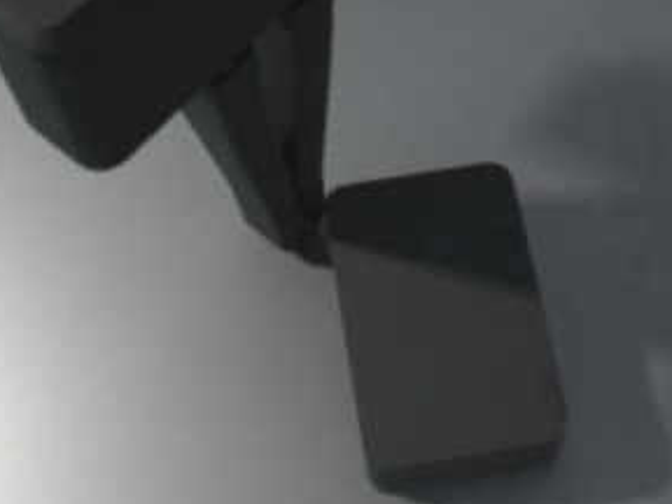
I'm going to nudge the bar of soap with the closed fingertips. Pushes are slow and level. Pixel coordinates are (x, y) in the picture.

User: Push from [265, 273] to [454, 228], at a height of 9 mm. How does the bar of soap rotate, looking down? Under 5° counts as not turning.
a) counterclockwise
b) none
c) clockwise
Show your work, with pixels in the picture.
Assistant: In the picture, it goes mostly right.
The center of mass is at [441, 324]. Projected to the push's height, it's at [441, 330].
The push's line passes above the center of mass.
Pushing right, above the center of mass, turns it clockwise.
Answer: c
